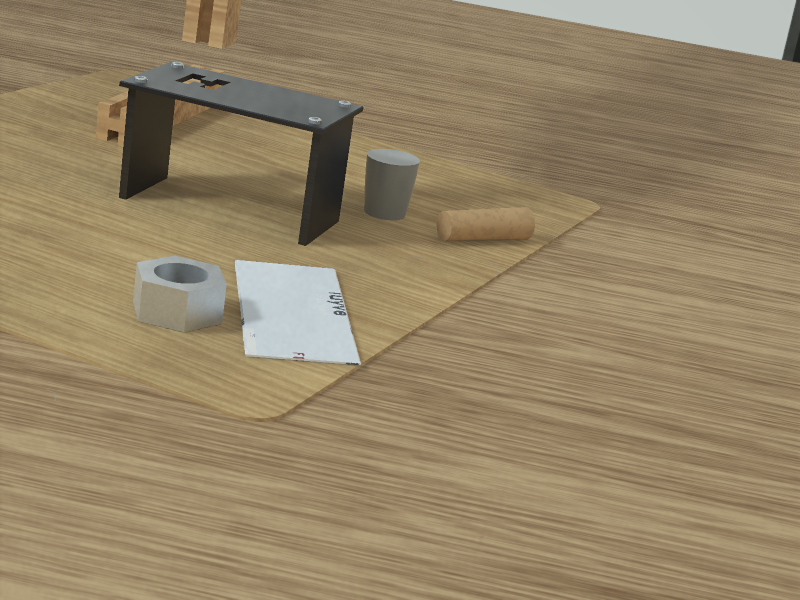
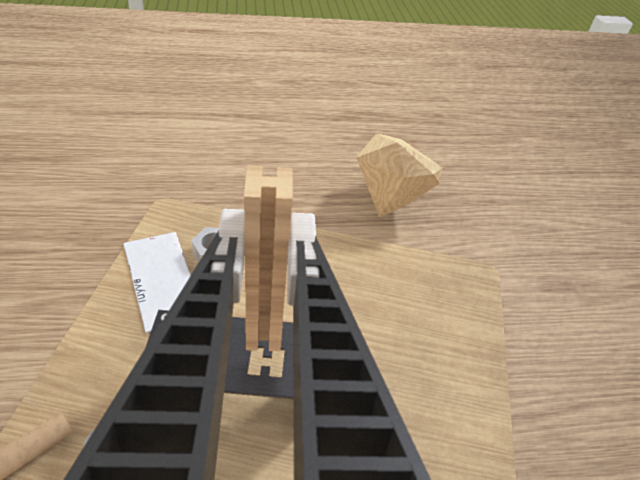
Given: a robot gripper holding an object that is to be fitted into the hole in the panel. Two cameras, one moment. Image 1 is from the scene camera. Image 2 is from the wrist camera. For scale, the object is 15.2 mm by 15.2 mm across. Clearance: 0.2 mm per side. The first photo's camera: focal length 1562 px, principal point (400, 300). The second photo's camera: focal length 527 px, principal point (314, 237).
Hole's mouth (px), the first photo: (203, 81)
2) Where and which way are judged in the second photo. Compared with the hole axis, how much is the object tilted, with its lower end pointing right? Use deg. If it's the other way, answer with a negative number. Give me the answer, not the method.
0
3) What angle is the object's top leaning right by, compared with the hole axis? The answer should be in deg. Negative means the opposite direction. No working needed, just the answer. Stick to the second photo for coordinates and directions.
0
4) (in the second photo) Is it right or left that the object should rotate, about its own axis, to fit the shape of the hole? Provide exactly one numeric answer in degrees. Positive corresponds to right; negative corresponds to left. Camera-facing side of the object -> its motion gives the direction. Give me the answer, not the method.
-5
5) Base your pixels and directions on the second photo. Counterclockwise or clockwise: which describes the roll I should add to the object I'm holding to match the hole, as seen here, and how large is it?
Clockwise, 5°.
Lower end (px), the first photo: (209, 42)
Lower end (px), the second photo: (263, 335)
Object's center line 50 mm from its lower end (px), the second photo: (266, 264)
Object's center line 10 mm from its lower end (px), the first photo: (212, 14)
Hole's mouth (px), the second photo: (266, 360)
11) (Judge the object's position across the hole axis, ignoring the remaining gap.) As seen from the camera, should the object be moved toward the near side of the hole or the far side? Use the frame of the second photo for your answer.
near
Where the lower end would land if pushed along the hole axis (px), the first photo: (204, 84)
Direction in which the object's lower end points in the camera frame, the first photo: [-0.16, 0.93, 0.32]
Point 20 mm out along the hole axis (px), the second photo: (267, 335)
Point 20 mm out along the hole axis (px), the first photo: (208, 28)
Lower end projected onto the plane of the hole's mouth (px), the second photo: (263, 355)
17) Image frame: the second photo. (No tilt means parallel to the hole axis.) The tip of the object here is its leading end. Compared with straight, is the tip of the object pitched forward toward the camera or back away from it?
The tip is pitched back away from the camera.
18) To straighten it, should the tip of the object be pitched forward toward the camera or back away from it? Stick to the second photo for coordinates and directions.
The tip should be pitched forward toward the camera.
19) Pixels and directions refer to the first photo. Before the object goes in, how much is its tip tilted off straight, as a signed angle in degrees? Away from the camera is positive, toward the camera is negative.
-3°
